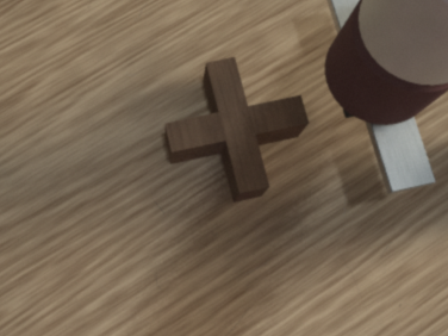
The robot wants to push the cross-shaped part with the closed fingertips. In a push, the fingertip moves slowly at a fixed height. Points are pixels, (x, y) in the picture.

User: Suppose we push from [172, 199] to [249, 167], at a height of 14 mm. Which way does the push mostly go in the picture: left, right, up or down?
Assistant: right

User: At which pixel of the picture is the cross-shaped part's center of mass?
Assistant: [234, 130]

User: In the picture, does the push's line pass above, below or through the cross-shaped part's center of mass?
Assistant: Below it

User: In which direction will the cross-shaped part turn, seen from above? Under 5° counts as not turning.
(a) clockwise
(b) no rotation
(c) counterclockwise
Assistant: c
